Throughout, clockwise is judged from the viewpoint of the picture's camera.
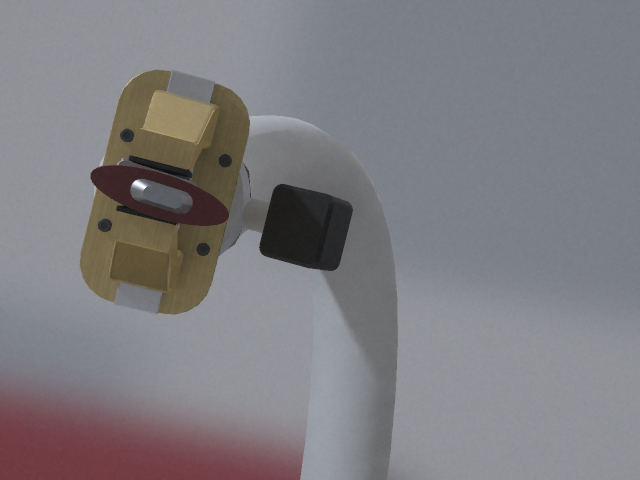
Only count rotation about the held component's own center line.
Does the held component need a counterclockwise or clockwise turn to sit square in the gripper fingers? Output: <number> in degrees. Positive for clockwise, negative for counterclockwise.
-3.5
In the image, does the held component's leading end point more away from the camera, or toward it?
toward
